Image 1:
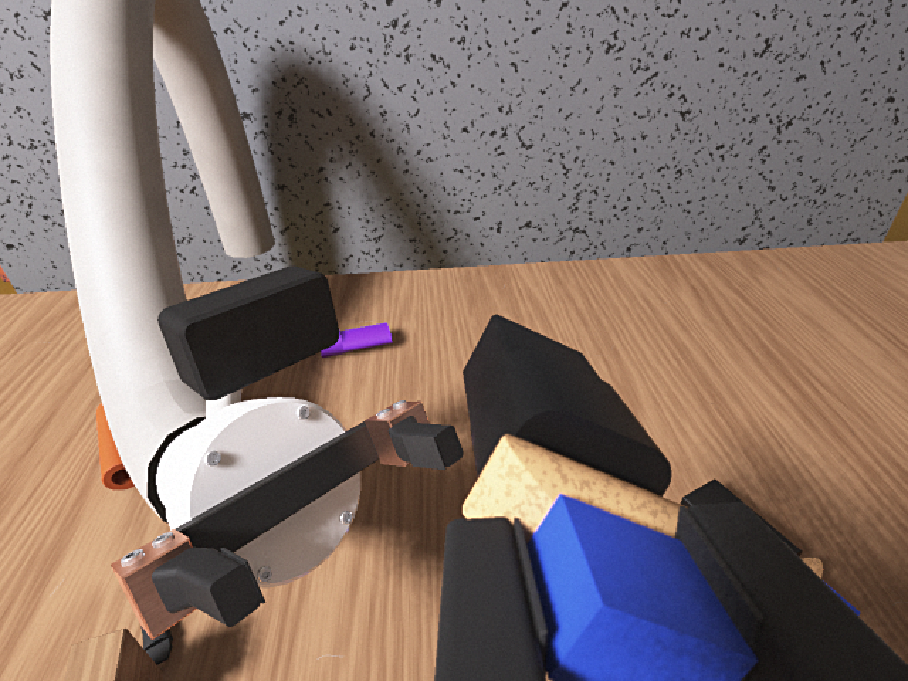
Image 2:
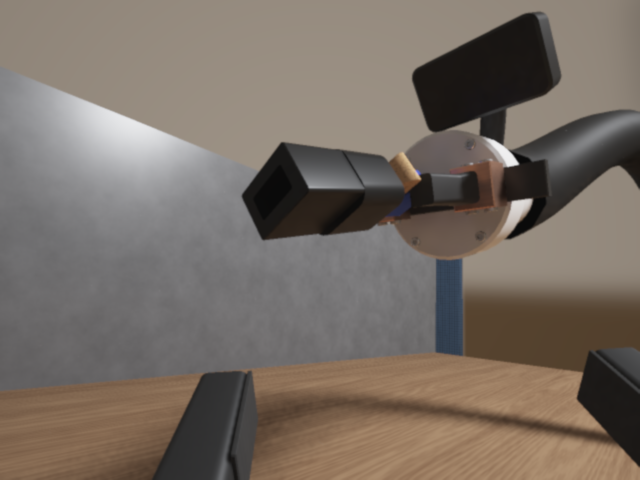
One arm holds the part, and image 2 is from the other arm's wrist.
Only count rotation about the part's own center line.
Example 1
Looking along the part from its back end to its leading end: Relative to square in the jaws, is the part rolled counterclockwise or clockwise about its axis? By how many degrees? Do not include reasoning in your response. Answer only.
clockwise, 28°
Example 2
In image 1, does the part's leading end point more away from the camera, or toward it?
away
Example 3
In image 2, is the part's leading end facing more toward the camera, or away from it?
toward
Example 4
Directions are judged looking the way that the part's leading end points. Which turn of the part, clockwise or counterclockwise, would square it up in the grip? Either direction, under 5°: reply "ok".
counterclockwise
